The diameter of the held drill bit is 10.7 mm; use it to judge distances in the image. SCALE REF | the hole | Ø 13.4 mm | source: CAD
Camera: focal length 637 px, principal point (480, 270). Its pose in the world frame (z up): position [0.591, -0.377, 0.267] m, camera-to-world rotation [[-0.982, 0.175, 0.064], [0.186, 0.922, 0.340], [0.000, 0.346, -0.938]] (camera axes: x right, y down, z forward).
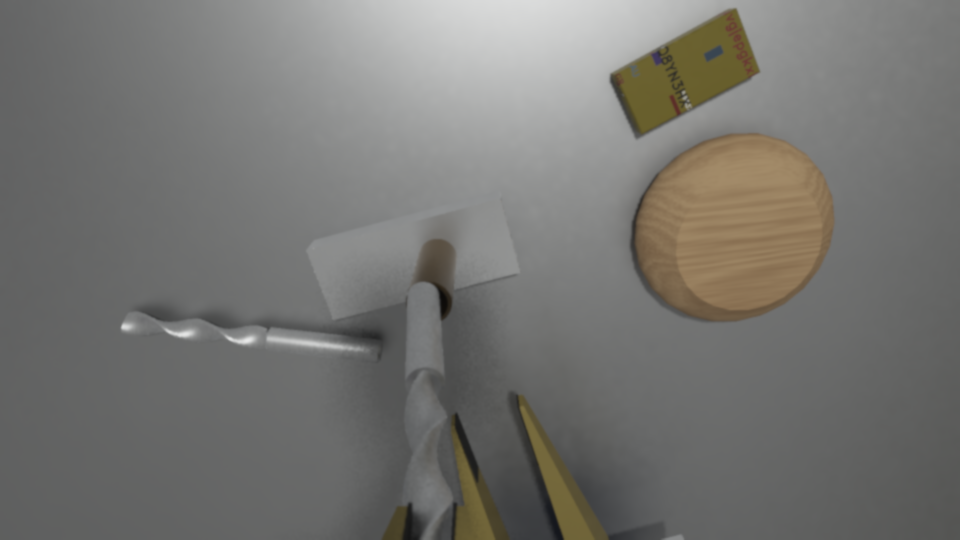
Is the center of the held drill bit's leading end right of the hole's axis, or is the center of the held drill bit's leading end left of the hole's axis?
Left

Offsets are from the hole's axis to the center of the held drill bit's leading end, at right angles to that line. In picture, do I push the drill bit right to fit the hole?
Yes

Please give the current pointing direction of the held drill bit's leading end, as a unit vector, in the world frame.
[0.07, -0.12, -0.99]

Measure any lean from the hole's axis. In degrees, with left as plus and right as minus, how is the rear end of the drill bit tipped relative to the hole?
-6°

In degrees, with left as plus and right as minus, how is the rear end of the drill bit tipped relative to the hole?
-6°

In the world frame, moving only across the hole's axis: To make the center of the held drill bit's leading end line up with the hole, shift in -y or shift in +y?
+y

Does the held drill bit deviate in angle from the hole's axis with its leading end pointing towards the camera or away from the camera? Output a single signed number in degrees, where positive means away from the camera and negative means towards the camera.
-5

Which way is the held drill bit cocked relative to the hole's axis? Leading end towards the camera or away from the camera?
Towards

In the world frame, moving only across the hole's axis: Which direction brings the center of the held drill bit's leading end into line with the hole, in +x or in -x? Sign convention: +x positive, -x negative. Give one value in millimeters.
-0.8

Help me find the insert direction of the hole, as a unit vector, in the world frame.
[0.00, 0.00, -1.00]

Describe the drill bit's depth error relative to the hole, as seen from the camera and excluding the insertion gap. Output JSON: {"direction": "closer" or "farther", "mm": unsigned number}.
{"direction": "closer", "mm": 4.0}

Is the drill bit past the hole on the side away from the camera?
No

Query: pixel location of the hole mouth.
(428, 303)

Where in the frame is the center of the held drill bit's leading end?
(423, 294)

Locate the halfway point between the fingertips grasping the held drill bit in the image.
(433, 524)

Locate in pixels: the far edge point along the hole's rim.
(425, 320)

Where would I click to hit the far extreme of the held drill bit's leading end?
(420, 305)

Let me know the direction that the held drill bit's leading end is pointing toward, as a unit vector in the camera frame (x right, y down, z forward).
[-0.09, -0.44, 0.89]

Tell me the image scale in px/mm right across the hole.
2.9

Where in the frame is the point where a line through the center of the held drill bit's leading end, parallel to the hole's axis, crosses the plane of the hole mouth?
(423, 291)

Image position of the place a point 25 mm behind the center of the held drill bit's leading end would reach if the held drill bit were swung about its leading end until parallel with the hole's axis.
(416, 326)
